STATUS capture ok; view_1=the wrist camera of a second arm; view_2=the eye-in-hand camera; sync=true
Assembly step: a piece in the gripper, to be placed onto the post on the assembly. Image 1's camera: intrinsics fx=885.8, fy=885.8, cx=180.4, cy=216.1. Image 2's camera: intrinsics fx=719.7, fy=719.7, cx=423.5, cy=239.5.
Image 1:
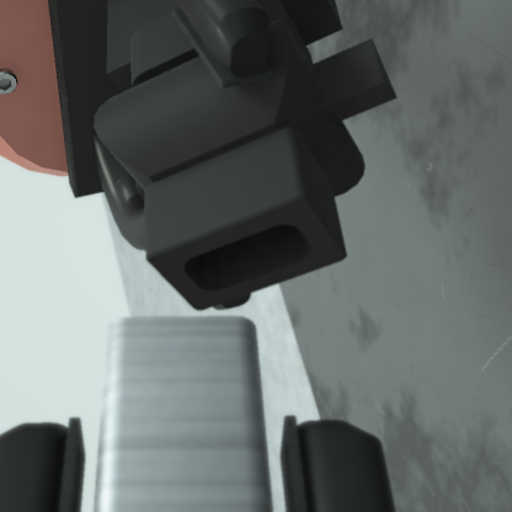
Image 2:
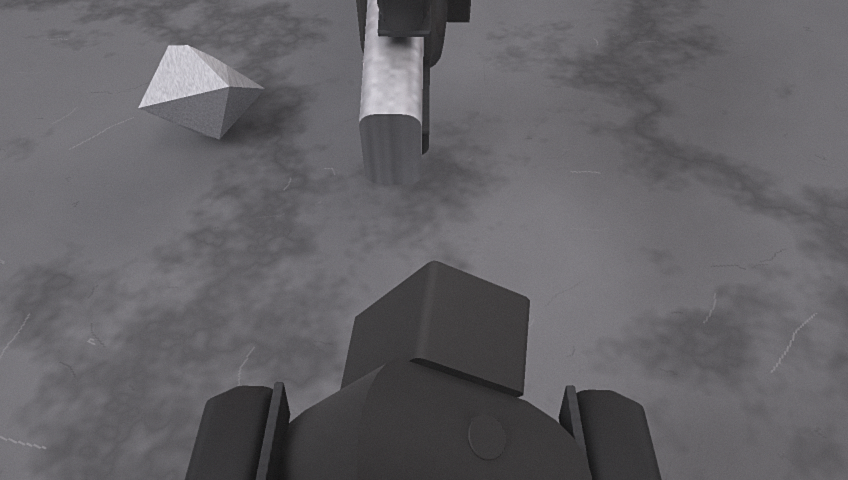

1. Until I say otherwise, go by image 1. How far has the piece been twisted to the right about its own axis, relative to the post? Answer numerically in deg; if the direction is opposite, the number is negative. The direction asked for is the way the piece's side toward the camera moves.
-29.0
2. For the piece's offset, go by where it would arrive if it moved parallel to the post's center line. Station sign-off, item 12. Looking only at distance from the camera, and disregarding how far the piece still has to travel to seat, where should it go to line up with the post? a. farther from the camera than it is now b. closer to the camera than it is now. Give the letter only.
b
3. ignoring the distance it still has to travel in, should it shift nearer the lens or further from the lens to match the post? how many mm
nearer the lens, 6 mm
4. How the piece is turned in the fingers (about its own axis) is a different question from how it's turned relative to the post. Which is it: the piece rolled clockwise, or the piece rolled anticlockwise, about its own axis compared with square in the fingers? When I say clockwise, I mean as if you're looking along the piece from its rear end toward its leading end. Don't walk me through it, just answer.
clockwise
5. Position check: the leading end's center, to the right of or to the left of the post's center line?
right
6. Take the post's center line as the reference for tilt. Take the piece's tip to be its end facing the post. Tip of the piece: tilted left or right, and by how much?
Right by 1.7°
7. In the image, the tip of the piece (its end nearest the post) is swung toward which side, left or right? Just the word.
right
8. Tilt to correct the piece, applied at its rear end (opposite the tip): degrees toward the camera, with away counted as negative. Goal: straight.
-7.4°
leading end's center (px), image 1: [247, 259]
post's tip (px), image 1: [181, 341]
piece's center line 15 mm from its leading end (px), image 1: [236, 168]
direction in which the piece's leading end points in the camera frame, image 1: [0.04, 0.75, -0.66]
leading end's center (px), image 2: [437, 308]
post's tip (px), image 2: [391, 151]
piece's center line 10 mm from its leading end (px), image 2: [426, 386]
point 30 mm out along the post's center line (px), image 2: [382, 389]
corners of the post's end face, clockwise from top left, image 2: [357, 113], [421, 114], [421, 184], [366, 184]
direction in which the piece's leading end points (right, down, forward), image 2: [0.14, -0.85, 0.51]
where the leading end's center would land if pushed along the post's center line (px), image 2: [437, 187]
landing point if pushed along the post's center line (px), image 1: [257, 377]
